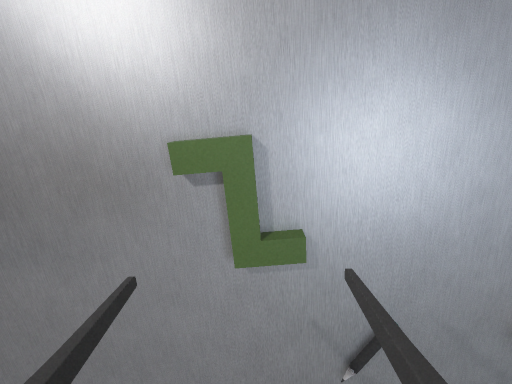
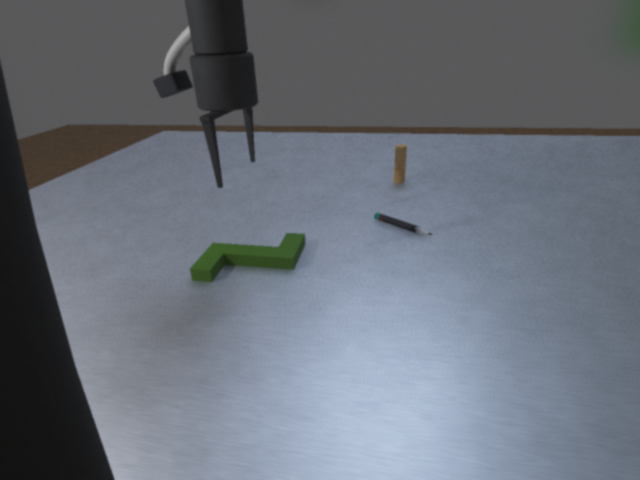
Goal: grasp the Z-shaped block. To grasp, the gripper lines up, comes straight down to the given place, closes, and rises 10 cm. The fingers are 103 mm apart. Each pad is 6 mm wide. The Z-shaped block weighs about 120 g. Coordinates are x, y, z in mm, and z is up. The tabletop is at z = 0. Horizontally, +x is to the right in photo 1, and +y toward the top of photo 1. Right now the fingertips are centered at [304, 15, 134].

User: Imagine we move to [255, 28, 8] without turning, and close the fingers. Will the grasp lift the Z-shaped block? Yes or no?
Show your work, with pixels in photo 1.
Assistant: Open fingertips: [145, 187] and [249, 183]
Their height above the table: 8 mm
Way in: a finger hits the Z-shaped block at [249, 189].
Answer: No

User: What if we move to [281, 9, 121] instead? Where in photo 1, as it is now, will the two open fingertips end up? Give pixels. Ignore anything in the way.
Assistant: [106, 274] and [292, 267]

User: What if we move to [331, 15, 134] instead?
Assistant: [190, 280] and [398, 273]

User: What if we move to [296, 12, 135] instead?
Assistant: [118, 287] and [328, 280]

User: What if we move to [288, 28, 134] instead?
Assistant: [98, 257] and [313, 249]

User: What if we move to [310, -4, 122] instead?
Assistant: [161, 296] and [343, 289]

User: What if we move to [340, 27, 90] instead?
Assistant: [219, 222] and [376, 216]

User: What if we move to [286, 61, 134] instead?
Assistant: [78, 192] and [313, 183]

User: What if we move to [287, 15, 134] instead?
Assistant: [100, 280] and [309, 273]
